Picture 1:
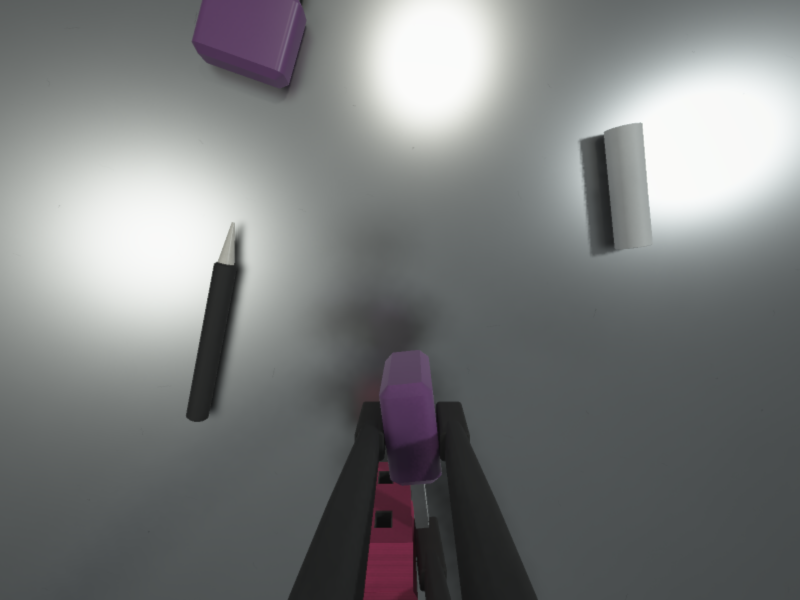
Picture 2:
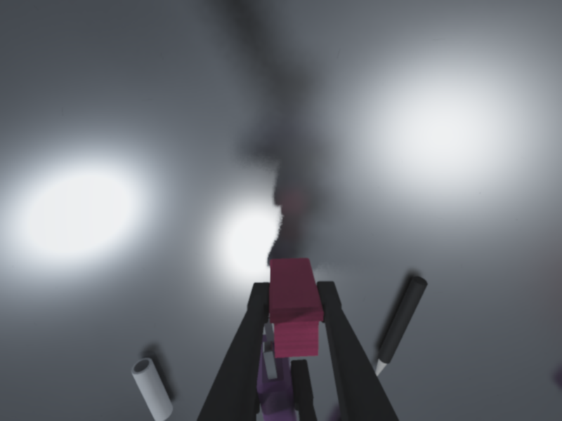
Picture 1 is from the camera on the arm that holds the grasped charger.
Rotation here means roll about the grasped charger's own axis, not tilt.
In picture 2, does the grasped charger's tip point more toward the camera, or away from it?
Toward
